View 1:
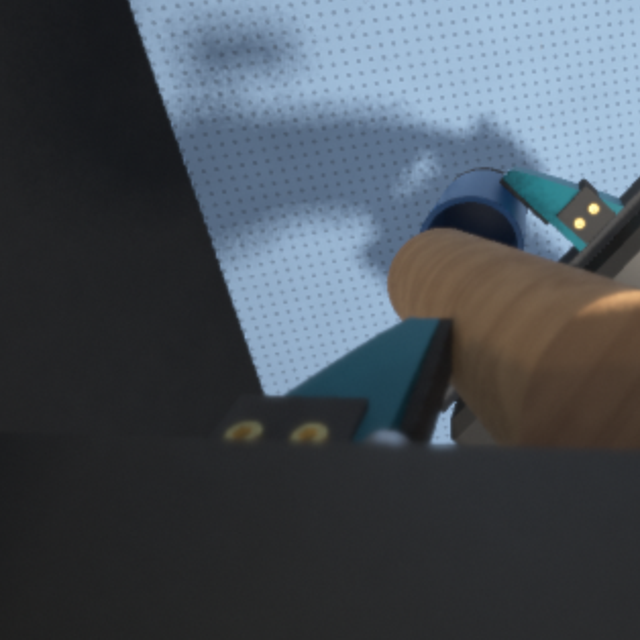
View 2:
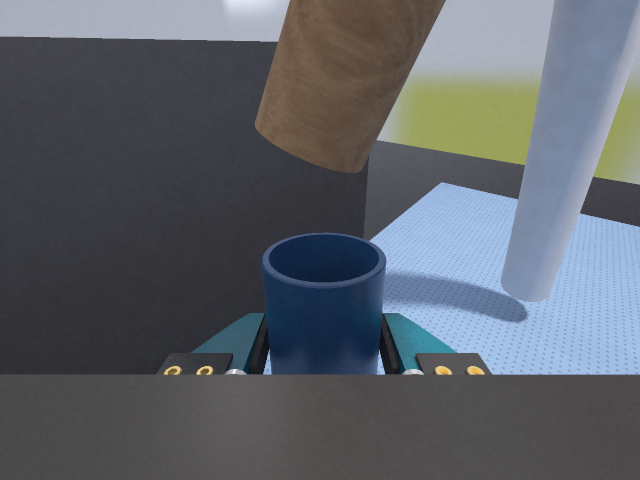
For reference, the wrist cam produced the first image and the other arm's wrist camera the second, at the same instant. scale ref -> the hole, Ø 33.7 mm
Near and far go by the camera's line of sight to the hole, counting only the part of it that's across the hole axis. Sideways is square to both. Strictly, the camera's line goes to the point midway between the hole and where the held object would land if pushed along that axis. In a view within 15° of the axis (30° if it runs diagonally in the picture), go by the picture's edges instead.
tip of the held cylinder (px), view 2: (310, 144)
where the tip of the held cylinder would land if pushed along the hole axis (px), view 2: (312, 249)
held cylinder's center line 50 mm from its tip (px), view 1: (489, 313)
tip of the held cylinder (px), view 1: (441, 280)
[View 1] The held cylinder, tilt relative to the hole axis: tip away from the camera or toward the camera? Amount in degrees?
away, 19°
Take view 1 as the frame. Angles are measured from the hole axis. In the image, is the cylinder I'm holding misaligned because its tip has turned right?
No
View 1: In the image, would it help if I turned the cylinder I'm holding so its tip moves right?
Yes
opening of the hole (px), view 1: (470, 247)
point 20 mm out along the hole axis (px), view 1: (463, 266)
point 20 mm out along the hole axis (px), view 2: (323, 190)
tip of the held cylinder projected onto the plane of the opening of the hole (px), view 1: (455, 247)
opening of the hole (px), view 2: (323, 254)
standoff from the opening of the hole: 32 mm
